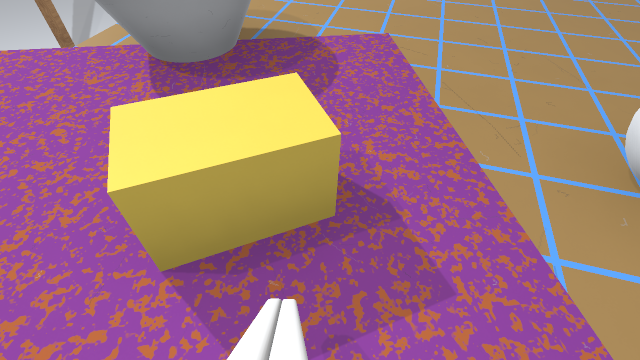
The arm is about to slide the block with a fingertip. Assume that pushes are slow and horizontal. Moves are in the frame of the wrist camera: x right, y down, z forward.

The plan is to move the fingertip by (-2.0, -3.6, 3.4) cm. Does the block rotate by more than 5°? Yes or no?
No

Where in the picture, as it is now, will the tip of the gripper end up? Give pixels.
(240, 183)

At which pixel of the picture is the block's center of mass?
(232, 166)
